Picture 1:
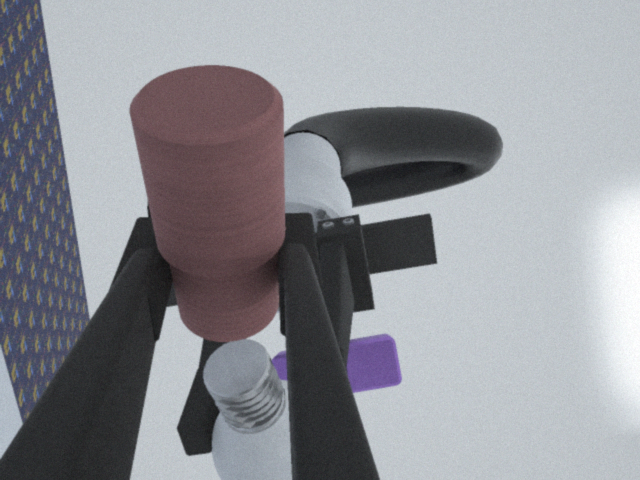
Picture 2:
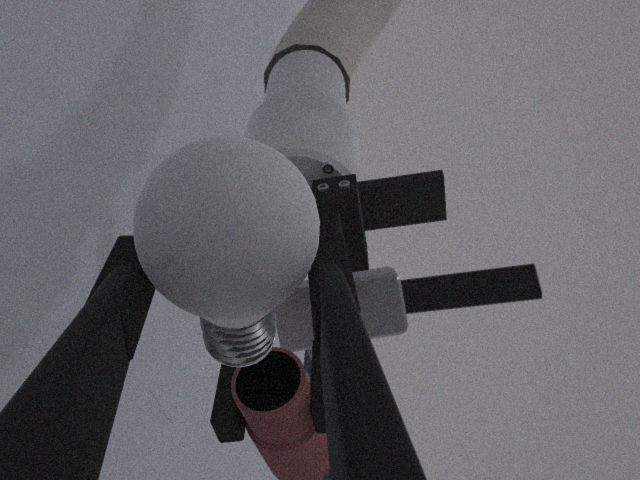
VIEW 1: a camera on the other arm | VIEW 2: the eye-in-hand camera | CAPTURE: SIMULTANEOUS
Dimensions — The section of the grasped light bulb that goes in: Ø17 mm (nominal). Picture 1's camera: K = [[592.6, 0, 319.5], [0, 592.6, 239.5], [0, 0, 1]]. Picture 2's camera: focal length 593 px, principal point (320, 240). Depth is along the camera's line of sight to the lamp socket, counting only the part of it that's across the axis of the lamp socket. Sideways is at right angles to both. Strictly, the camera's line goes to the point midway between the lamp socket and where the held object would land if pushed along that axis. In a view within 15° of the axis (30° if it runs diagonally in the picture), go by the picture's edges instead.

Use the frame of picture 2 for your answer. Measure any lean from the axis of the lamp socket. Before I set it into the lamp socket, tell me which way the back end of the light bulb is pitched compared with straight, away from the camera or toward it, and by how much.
Toward the camera by 6°
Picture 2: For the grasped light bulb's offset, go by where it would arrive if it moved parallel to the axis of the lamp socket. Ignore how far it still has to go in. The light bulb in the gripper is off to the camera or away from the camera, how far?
To the camera, 2 mm.
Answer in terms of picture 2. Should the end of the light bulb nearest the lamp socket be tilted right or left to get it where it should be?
right
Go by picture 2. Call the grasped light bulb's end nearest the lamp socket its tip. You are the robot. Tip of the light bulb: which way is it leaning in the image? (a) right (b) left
b
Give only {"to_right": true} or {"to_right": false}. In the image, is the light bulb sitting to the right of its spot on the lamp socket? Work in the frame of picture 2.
{"to_right": false}
